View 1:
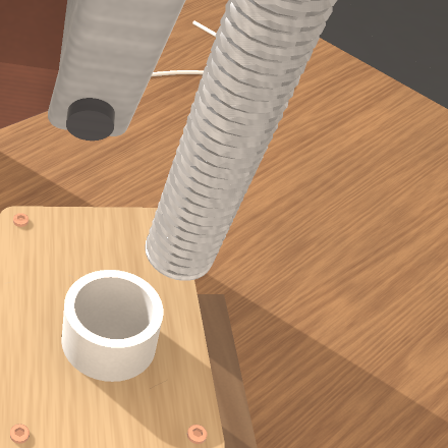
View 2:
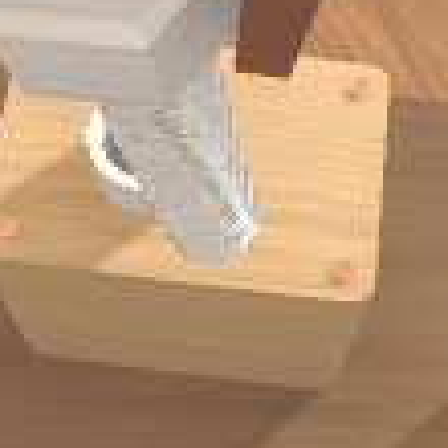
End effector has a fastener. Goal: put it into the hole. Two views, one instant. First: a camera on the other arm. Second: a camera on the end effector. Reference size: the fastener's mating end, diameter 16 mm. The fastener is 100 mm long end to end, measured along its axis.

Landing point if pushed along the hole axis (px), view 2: (212, 225)

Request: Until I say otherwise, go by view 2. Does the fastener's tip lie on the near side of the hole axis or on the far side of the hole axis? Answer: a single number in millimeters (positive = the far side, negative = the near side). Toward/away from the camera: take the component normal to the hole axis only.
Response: -17.7
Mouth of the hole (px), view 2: (148, 133)

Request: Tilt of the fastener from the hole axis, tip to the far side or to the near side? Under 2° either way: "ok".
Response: Far side

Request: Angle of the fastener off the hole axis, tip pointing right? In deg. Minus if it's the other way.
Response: 7

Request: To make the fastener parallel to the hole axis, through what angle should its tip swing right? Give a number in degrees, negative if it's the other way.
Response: -7
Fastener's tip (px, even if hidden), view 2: (212, 220)

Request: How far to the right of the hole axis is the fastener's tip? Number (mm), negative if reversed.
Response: 9.9
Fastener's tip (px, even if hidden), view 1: (178, 253)
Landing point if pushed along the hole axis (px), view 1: (176, 260)
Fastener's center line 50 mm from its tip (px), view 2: (169, 112)
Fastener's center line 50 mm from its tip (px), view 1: (246, 84)
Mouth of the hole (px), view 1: (113, 307)
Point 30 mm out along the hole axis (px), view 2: (139, 53)
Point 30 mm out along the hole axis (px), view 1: (128, 207)

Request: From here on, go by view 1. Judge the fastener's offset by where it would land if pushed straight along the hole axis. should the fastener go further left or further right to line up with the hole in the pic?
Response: further left

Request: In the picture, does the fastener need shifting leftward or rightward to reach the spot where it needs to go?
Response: It needs shifting leftward.
